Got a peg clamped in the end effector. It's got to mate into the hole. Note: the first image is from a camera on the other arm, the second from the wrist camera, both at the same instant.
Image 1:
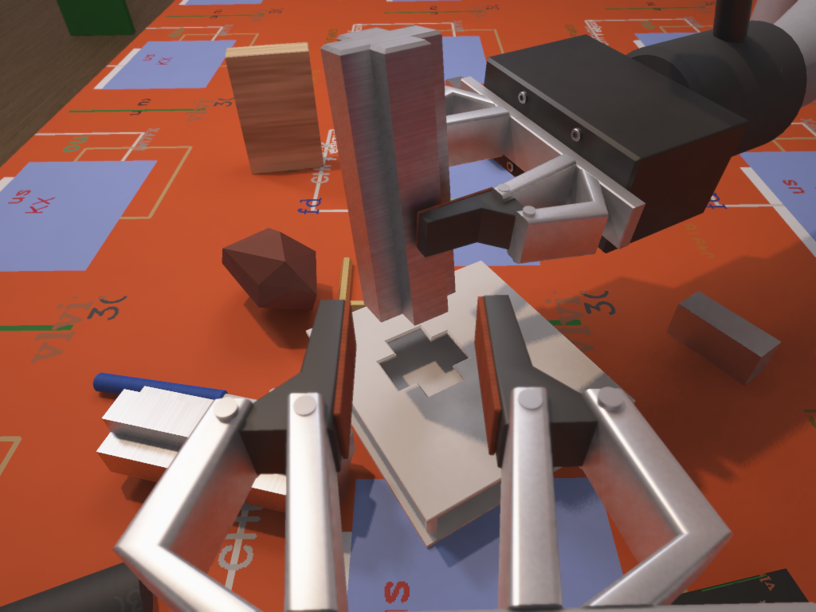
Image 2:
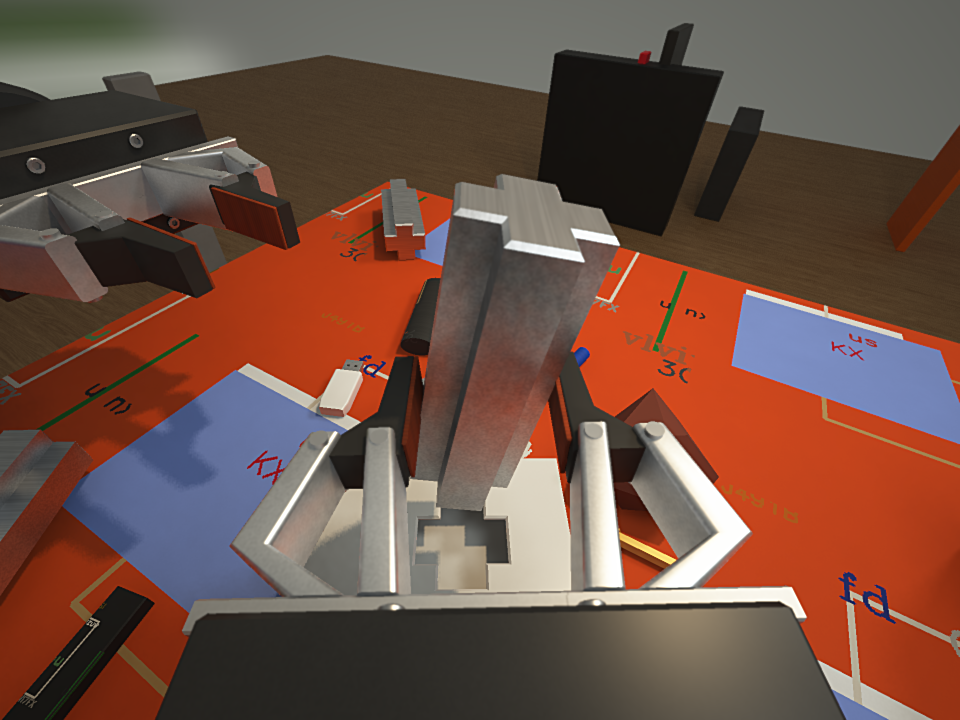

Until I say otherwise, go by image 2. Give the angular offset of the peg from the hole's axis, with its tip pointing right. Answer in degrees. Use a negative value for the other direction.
-9
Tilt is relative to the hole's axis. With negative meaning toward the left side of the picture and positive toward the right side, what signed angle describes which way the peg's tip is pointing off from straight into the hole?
-9°
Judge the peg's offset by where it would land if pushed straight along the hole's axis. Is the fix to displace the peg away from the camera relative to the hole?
No
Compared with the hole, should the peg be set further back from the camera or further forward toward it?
Further forward
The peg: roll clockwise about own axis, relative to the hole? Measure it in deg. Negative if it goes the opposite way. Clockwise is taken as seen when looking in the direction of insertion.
1
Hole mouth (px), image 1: (424, 359)
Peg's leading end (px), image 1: (410, 300)
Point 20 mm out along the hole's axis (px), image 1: (424, 331)
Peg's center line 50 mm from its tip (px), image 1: (398, 194)
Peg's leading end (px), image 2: (459, 466)
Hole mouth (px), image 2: (462, 539)
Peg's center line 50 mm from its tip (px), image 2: (485, 378)
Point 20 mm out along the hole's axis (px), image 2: (462, 518)
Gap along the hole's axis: 46 mm
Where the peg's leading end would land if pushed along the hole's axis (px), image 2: (457, 520)
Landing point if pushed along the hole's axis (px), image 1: (411, 368)
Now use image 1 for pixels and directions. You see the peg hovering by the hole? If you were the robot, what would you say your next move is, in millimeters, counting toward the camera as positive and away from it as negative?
-6 mm
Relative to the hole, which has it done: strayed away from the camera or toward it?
toward
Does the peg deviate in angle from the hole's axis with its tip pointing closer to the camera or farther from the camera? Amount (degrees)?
Closer, 7°
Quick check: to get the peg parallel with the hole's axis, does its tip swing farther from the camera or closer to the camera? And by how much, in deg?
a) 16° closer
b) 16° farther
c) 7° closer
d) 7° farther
d
